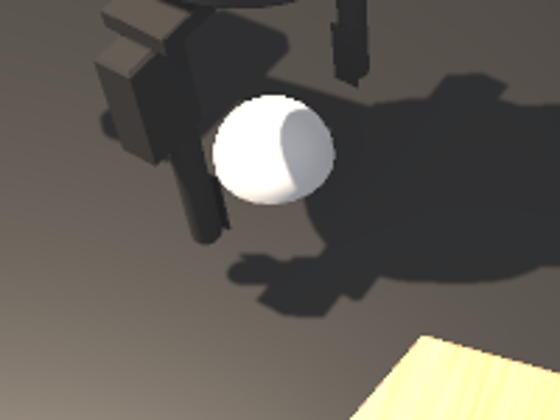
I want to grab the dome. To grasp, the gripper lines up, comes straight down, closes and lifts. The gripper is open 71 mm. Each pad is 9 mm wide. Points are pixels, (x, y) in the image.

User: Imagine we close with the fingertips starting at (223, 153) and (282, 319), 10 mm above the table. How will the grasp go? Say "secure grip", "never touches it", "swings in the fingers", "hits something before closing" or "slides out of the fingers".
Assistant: hits something before closing
